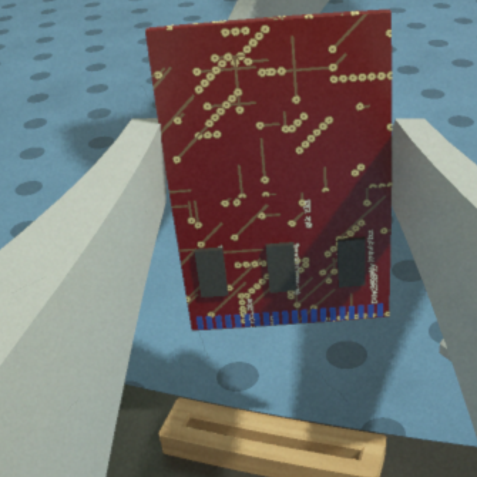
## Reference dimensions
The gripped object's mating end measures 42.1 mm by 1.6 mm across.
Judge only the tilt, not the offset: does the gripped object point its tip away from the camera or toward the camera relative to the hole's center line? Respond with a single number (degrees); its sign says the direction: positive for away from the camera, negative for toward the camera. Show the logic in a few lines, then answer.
If it were straight, the gripped object would be seen about 49° from end-on
It's seen about 49° from end-on
Its upper end leans 49 - 49 = 0°
=> 0
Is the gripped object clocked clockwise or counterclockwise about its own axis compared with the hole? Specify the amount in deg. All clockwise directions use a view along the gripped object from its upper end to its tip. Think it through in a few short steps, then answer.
Across its tip, its midline runs from (192, 329) to (387, 315)
Matched to the hole, that would run from (199, 309) to (387, 335)
So it's rolled about 18° counterclockwise
=> 18 degrees counterclockwise
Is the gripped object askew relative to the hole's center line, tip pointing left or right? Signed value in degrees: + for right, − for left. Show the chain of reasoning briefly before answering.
Tip at (290, 322)
50 mm back along its center line: (274, 108)
If it were straight, that would be at (280, 108)
The difference has a component of 5.5 px left
At about 5.61 px/mm, that's 5.5 / 5.61 = 1.0 mm
Its upper end leans asin(1.0 / 50) = 1° that way, so its tip points right
=> +1
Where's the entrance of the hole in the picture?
(271, 437)
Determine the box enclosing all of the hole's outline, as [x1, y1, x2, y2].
[185, 415, 361, 458]
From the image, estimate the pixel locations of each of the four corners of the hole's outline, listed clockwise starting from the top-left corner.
(189, 415), (361, 448), (358, 458), (185, 424)
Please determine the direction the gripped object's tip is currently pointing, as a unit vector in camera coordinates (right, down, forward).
[0.08, 0.87, 0.48]
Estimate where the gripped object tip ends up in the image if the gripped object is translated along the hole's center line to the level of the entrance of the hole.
(294, 433)
